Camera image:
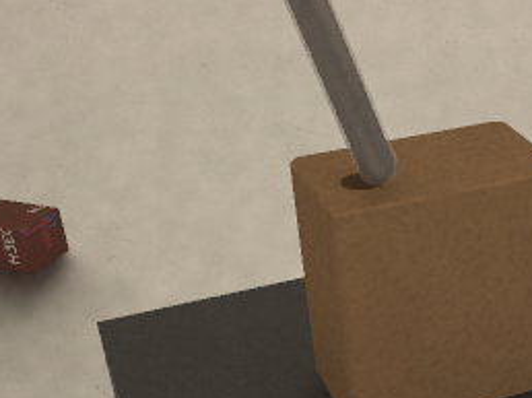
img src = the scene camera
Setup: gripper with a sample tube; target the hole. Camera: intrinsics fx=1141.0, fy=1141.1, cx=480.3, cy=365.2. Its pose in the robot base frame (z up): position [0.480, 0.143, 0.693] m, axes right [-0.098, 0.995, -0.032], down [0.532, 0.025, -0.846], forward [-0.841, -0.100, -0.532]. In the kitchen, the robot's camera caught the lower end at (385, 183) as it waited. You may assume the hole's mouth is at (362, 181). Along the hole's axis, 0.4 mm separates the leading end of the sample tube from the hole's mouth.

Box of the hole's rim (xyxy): [340, 172, 383, 189]
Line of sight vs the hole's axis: 67°
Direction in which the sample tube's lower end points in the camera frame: [0.32, 0.77, 0.55]
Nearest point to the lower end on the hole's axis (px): (361, 179)
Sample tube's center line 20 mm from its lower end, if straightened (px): (376, 84)
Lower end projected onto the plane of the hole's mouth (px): (385, 185)
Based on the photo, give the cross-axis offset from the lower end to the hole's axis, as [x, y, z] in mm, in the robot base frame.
[-1.9, -5.0, 0.0]
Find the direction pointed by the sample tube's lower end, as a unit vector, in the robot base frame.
[-0.08, 0.28, -0.96]
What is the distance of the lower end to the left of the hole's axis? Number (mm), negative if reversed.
-4
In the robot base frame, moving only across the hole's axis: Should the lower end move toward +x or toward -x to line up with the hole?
-x
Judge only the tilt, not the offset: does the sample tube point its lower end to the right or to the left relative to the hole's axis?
Right
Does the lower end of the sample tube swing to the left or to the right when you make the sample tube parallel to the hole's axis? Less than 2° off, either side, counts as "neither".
Left
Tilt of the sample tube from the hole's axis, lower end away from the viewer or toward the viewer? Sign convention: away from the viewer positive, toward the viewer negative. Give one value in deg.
1
